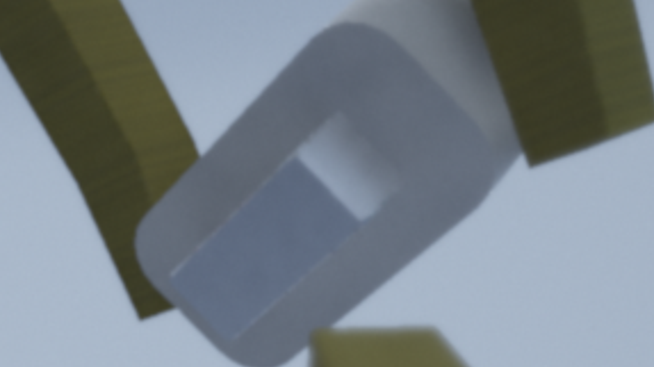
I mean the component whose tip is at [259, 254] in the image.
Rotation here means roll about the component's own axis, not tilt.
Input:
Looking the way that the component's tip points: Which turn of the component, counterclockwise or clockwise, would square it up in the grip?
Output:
counterclockwise

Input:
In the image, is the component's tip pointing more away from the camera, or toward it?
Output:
toward

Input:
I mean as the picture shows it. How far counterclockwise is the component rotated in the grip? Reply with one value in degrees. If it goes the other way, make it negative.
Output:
16.4

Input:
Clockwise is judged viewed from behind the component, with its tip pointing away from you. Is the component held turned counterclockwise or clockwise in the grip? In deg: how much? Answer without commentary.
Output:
clockwise, 16.4°
